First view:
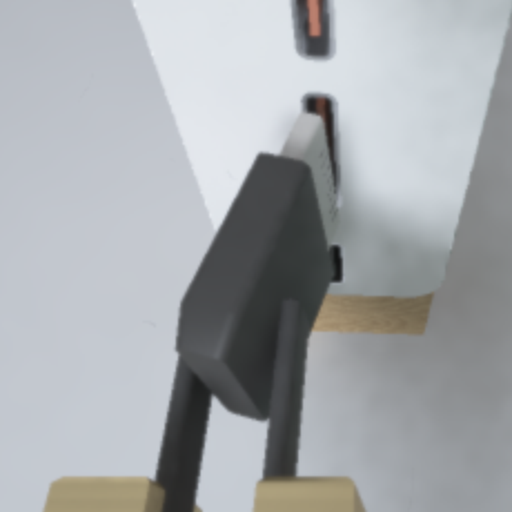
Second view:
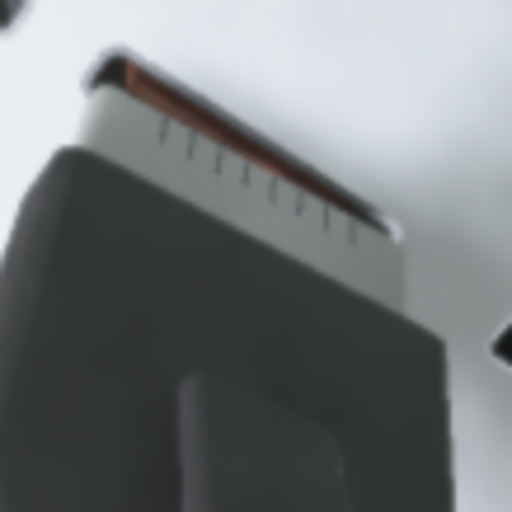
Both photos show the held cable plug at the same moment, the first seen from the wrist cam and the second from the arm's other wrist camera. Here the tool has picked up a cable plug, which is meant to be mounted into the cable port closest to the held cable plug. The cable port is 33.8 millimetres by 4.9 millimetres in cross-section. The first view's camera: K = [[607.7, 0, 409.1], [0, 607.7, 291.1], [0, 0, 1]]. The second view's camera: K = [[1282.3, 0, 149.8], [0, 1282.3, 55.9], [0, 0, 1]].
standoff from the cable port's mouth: 4.1 mm
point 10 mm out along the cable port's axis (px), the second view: (252,212)

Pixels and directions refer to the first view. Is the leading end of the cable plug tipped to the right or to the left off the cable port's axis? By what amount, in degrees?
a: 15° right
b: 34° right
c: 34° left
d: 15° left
a

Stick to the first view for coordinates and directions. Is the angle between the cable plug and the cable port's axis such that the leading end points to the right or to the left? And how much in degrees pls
right, 15°
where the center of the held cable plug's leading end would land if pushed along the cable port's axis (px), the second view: (244,161)

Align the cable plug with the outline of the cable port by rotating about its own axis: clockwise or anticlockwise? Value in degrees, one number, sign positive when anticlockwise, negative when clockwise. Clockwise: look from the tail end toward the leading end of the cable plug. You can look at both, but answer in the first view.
-4
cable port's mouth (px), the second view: (244,162)
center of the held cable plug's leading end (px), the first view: (322,173)
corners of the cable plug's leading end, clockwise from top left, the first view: (297,110), (322,115), (341,223), (321,219)
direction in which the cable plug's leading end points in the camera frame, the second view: [0.14, -0.57, 0.81]
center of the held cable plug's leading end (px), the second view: (247,181)
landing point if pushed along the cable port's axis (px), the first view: (323,158)
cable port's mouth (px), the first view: (323,158)
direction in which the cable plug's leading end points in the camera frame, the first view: [0.27, -0.85, 0.46]
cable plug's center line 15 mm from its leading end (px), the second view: (233,299)
